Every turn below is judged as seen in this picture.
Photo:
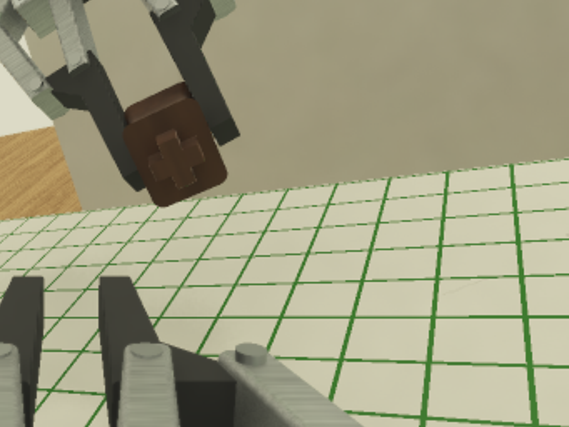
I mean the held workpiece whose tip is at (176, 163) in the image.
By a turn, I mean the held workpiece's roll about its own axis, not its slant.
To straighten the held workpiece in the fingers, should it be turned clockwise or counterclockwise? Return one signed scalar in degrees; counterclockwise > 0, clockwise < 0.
+5.6
